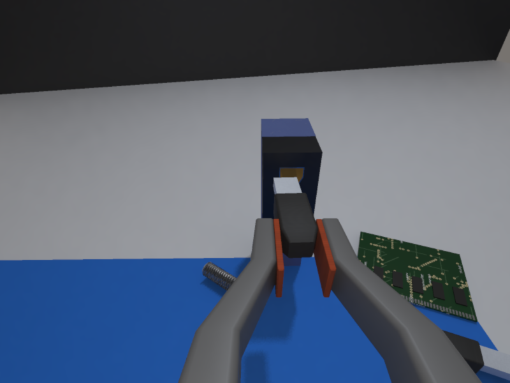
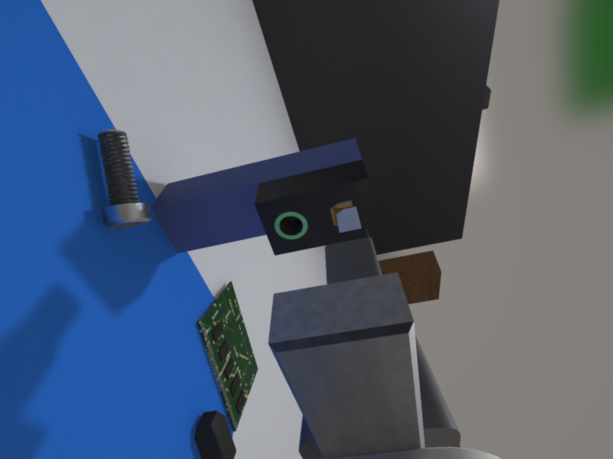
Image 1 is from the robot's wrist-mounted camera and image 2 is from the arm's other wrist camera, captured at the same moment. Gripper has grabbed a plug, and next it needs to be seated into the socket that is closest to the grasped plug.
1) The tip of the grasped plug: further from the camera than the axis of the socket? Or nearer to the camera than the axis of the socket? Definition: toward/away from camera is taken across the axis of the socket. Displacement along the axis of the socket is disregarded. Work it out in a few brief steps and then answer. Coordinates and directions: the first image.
The first image: tip at (284, 184), socket at (291, 175)
The second image: tip at (348, 219), socket at (343, 214)
Let g be the gap along the axis, d the offset away from the first image's camera, and s the offset to the right in the first image
s ≈ -4.5 mm
In the first image it looks 3.9 mm out along the axis: 0.53 g + 0.85 d + 0.02 s = 3.9
In the second image it looks 1.9 mm across the axis (right is positive): -0.97 d + 0.25 s = 1.9
Solving: g = 12.5 mm, d = -3.1 mm
Answer: nearer
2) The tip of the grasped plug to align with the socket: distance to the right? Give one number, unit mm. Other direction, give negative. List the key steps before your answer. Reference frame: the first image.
Tip at (284, 184), socket at (291, 175)
Gap along the axis ≈ 12.3 mm
Pushed straight in, it lands at (282, 172)
Its miss has a component of 8.0 px to the left
Scale that way ≈ 1.77 px/mm
Offset = 8.0 / 1.77 = 4.5 mm
Answer: 4.5
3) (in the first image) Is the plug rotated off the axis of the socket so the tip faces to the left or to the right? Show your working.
Tip at (284, 184)
30 mm back along its center line: (293, 221)
If it were straight, that would be at (290, 221)
The difference has a component of 3.3 px to the right
At about 2.28 px/mm, that's 3.3 / 2.28 = 1.4 mm
Its tail end leans asin(1.4 / 30) = 3° that way, so its tip points to the left
Answer: left
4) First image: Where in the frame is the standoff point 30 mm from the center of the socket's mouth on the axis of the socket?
(298, 208)
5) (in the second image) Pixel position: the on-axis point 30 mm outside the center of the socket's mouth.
(349, 254)
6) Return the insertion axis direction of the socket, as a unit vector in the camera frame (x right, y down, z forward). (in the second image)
[0.00, -0.57, 0.82]
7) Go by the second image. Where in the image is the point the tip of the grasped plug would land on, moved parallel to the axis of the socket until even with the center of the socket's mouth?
(345, 205)
